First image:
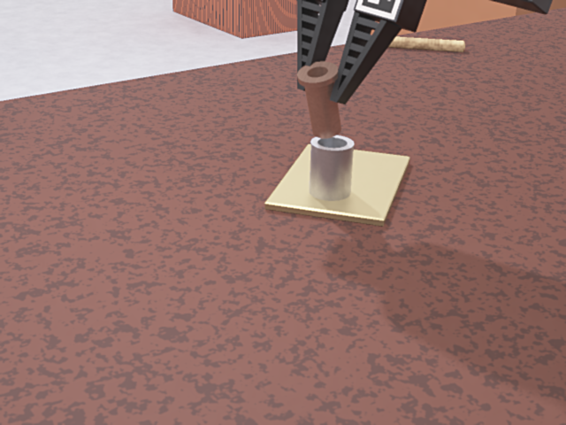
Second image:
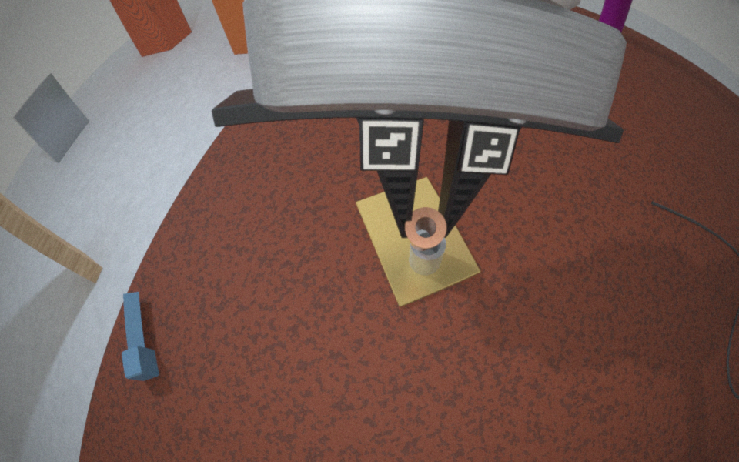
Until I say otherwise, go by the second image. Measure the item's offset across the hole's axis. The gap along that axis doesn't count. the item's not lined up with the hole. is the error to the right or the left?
to the left
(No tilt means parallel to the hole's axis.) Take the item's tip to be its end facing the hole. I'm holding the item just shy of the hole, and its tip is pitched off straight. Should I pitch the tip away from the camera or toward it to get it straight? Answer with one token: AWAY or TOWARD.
TOWARD
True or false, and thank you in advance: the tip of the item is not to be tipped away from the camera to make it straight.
True
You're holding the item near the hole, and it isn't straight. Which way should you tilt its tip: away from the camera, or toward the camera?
toward
